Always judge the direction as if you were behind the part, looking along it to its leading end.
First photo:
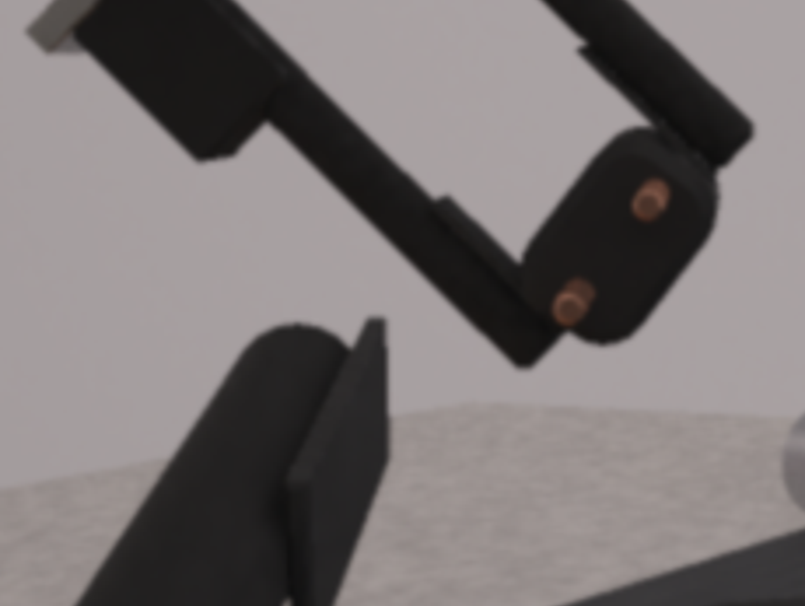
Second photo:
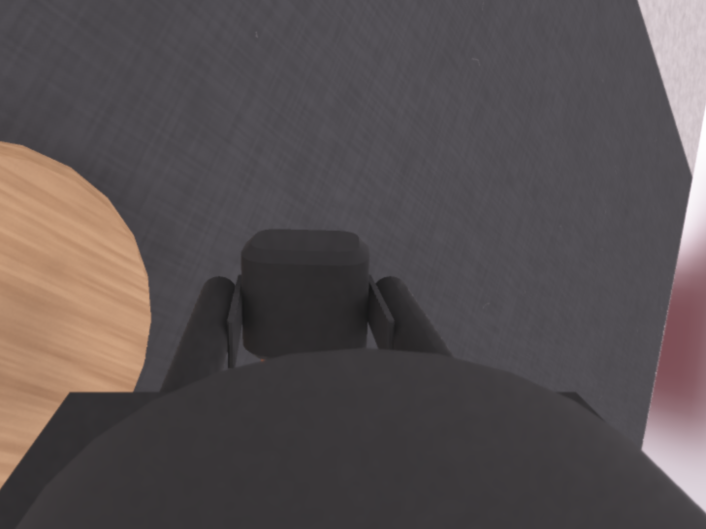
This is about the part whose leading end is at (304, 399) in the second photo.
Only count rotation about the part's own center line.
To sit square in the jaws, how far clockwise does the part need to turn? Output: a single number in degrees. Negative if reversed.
-6
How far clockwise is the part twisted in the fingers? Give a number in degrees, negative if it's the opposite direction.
6
